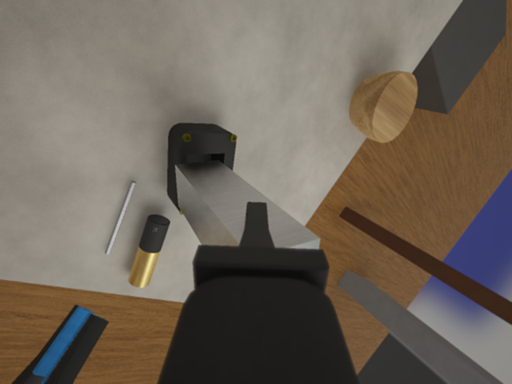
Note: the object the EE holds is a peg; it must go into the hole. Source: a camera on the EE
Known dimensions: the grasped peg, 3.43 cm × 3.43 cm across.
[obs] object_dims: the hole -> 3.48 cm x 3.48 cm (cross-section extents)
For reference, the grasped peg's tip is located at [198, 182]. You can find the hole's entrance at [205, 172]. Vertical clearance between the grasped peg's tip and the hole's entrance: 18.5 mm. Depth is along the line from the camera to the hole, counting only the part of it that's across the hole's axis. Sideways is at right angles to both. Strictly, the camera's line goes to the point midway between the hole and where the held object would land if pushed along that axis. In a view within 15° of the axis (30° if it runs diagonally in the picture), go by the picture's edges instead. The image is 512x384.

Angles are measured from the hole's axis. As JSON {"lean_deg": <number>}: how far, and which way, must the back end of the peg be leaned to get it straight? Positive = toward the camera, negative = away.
{"lean_deg": -7}

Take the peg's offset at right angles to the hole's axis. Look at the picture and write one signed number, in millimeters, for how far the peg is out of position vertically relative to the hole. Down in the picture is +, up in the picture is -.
+9.9 mm

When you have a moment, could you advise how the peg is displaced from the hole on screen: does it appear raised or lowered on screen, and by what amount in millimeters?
Lowered, 9.9 mm

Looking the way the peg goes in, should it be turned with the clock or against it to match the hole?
With it

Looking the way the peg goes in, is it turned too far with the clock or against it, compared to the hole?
Against it

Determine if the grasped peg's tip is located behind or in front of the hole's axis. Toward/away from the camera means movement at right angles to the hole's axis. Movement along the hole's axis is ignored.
In front

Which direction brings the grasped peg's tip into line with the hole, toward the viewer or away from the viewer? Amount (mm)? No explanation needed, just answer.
Away, 10.0 mm
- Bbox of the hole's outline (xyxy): [185, 153, 224, 192]
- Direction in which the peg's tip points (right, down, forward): [-0.47, -0.38, 0.80]
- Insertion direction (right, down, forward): [-0.54, -0.43, 0.72]
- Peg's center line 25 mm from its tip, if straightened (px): [211, 196]
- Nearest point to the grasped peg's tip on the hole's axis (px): [214, 181]
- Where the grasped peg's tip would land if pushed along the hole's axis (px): [189, 174]
